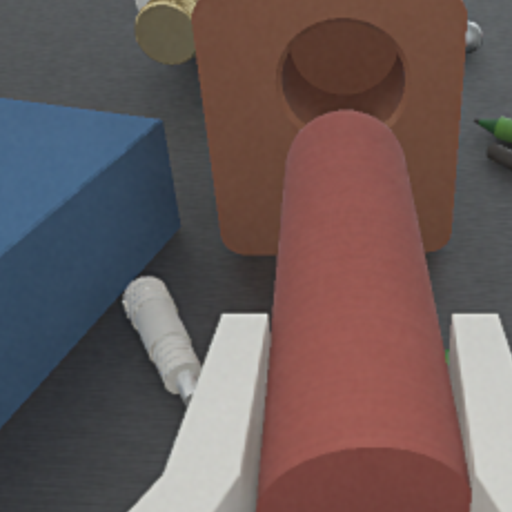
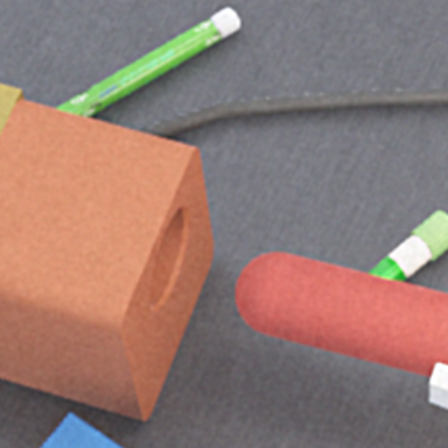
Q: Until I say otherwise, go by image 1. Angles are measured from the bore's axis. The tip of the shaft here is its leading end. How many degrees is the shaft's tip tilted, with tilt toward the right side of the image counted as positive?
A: -1.8°

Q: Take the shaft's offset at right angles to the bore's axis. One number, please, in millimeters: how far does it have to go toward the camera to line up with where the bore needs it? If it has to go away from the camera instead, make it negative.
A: +5 mm

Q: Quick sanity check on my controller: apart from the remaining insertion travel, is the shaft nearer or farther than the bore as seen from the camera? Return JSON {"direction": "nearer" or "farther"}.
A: {"direction": "farther"}
